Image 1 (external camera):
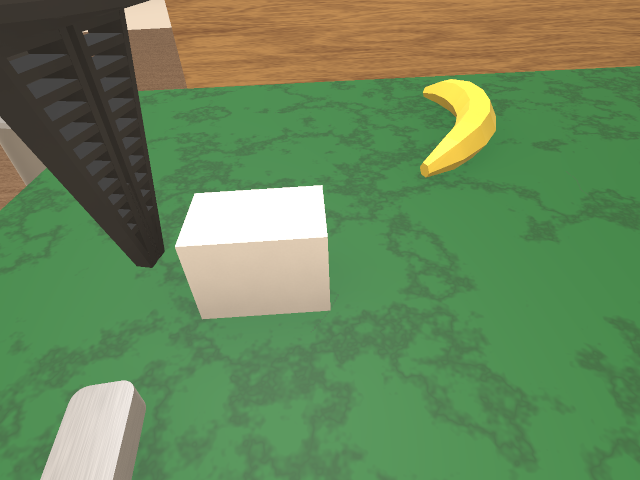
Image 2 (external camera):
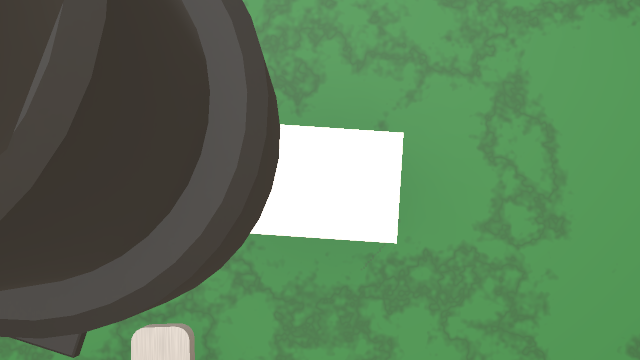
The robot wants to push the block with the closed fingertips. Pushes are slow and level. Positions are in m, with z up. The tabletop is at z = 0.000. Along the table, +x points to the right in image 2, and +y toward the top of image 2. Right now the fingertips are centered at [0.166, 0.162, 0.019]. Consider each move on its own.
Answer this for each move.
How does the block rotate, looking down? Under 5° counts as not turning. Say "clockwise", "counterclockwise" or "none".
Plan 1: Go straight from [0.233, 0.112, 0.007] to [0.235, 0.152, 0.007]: counterclockwise
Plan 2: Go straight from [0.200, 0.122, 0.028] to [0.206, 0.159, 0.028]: clockwise
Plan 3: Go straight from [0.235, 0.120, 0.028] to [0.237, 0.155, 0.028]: counterclockwise
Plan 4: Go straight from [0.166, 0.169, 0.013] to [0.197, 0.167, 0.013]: clockwise
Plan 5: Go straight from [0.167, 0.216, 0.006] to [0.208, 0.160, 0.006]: counterclockwise
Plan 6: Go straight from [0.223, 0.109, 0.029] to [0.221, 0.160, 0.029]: counterclockwise
